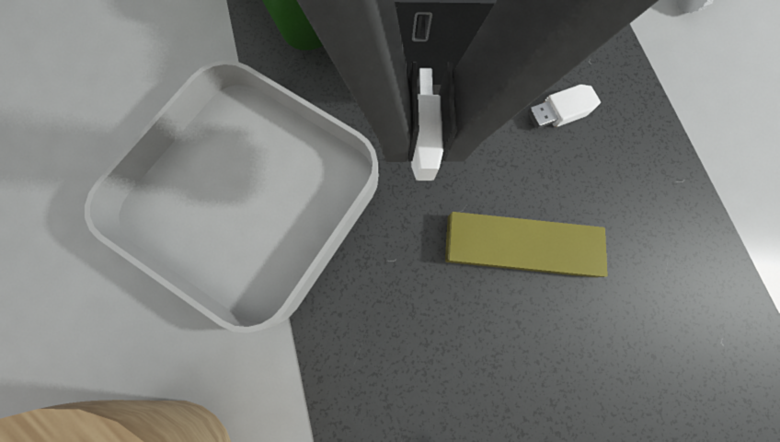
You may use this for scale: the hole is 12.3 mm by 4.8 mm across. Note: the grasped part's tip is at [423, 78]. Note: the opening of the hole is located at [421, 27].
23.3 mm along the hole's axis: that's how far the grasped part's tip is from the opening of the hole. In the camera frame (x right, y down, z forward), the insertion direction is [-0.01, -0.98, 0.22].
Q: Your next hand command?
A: It's lined up and straight, so slide it straight in.

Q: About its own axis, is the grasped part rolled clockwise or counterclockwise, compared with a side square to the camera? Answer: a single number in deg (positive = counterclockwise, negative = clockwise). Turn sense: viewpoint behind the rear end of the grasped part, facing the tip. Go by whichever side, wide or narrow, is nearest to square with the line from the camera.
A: -8.4
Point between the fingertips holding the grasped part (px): [424, 131]
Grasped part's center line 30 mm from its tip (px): [426, 152]
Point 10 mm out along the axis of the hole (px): [422, 49]
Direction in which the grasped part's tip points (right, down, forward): [-0.01, -0.98, 0.22]
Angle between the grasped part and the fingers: 90.4 degrees
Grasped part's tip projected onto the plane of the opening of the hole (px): [421, 27]
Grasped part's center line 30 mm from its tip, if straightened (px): [426, 151]
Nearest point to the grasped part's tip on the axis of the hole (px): [423, 79]
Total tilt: 0.2 degrees
